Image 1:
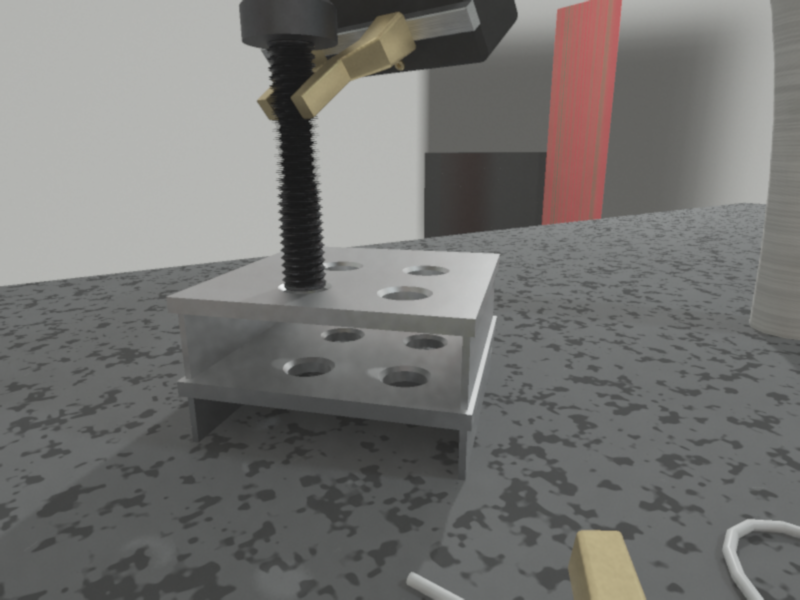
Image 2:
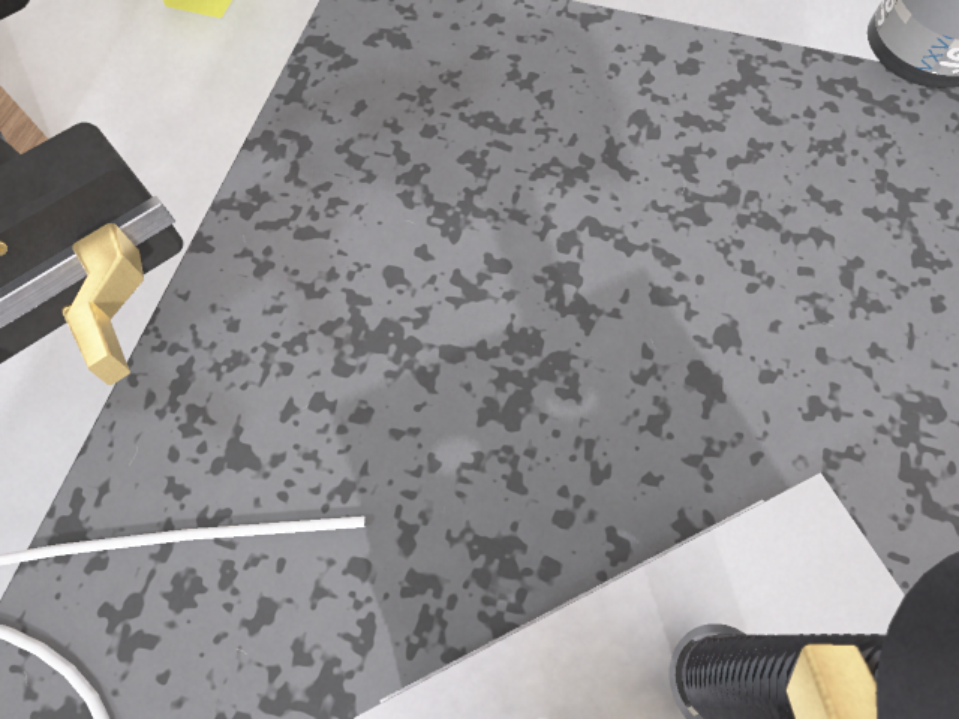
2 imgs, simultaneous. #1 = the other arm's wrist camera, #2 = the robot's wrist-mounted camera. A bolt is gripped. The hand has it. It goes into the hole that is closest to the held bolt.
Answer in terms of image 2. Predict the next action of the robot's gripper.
It's lined up and straight, so push it straight in.
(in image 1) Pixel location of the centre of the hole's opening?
(305, 286)
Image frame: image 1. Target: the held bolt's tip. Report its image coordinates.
(304, 286)
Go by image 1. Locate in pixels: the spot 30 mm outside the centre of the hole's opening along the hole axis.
(301, 220)
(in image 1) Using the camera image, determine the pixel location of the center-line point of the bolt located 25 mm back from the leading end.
(301, 231)
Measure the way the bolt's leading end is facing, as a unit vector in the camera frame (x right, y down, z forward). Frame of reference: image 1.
[0.01, 0.96, 0.28]
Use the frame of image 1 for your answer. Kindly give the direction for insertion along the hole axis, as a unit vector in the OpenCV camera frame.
[0.00, 0.96, 0.27]
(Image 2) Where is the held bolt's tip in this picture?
(722, 679)
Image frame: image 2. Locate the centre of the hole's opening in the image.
(721, 679)
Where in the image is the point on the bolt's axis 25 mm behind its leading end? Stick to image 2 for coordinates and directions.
(764, 687)
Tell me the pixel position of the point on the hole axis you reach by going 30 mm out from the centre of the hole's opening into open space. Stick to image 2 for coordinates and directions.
(773, 691)
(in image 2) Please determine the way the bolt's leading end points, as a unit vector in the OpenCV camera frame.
[0.01, 0.39, 0.92]
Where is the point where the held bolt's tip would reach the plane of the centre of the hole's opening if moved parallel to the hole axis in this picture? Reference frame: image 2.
(722, 679)
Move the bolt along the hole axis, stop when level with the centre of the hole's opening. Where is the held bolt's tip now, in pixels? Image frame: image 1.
(304, 286)
